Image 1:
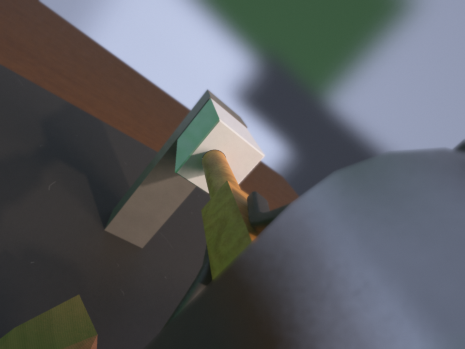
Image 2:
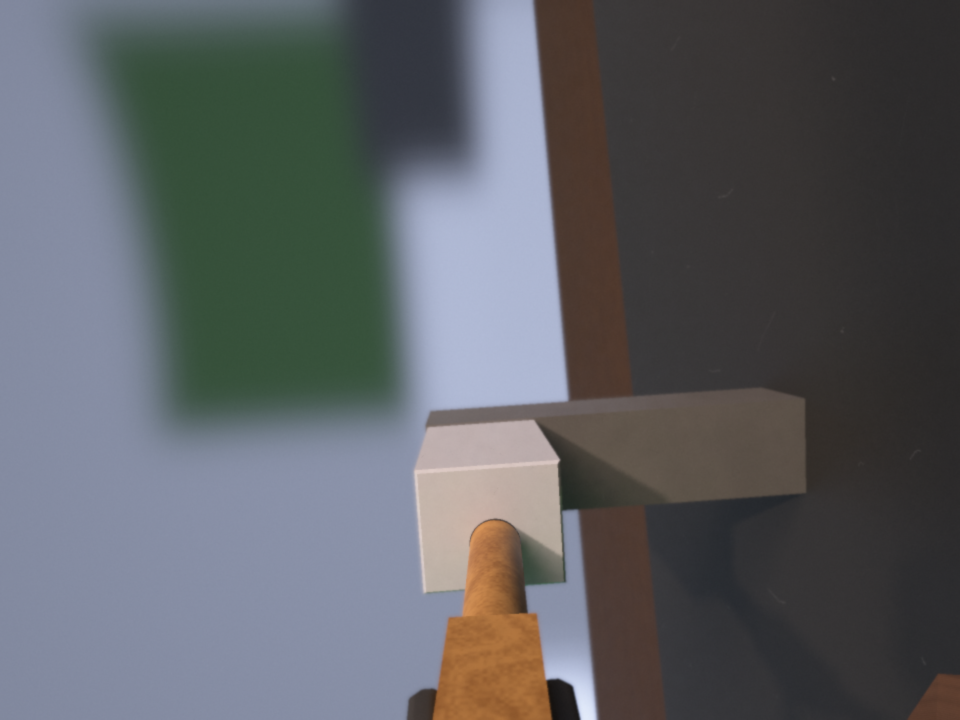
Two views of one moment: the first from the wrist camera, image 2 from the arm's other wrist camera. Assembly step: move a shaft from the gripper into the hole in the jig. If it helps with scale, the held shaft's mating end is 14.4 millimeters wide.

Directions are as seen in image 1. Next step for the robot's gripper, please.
Tilt the shaft's tail end 3 degrees to the left and 2 degrees further from the camera, pivoting on its leading end. Then slide it straight in.

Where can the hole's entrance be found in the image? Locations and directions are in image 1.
[214, 161]

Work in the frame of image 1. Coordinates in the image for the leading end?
[214, 161]

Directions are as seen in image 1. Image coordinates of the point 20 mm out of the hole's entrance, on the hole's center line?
[217, 176]

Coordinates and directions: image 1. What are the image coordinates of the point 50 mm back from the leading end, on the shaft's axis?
[229, 204]

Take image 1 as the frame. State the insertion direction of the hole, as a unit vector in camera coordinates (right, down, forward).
[-0.16, -0.45, 0.88]

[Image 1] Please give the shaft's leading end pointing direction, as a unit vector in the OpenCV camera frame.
[-0.19, -0.41, 0.89]

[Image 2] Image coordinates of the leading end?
[495, 544]

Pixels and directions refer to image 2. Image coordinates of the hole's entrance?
[495, 543]

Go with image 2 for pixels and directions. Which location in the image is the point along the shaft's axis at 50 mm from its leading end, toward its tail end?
[495, 653]

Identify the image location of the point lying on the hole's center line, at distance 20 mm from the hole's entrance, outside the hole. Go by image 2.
[499, 577]

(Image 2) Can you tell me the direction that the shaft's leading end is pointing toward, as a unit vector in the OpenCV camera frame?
[0.03, -0.09, 1.00]

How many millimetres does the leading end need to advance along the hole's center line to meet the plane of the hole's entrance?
1 mm

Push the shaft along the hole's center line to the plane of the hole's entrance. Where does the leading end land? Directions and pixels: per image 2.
[495, 543]

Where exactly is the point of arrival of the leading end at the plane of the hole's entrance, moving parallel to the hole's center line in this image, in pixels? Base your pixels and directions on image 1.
[213, 161]

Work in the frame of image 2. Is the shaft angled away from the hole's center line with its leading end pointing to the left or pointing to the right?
Right
